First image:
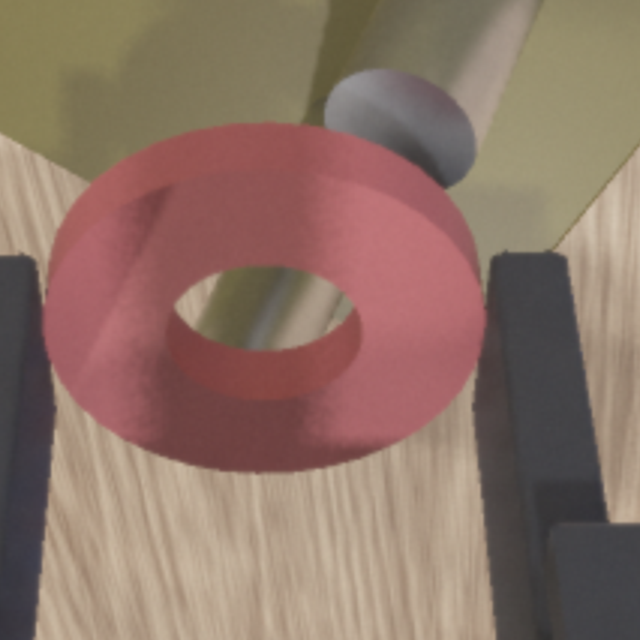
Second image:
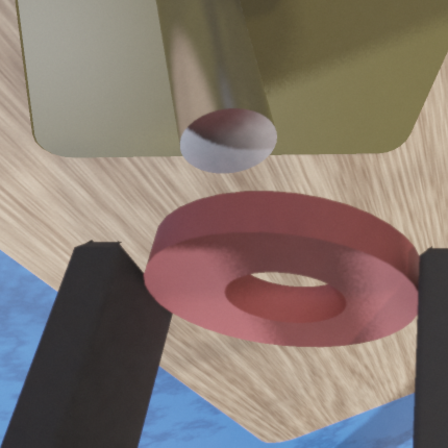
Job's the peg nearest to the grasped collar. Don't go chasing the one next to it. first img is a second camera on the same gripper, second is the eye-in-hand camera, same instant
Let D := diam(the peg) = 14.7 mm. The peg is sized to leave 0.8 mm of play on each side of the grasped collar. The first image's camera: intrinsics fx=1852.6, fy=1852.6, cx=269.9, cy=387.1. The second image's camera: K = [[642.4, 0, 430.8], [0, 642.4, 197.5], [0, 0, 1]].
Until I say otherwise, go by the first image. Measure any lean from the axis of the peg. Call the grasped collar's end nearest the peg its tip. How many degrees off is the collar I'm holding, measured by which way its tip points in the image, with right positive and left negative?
-19°

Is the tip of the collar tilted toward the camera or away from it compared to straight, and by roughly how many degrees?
Away from the camera, 8°

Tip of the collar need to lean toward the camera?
Yes

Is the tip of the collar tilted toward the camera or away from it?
away

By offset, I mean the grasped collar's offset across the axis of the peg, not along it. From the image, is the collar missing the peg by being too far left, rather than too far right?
Yes

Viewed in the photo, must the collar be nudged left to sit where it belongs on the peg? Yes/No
No

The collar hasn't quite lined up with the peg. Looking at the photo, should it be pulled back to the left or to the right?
It should be pulled back to the right.
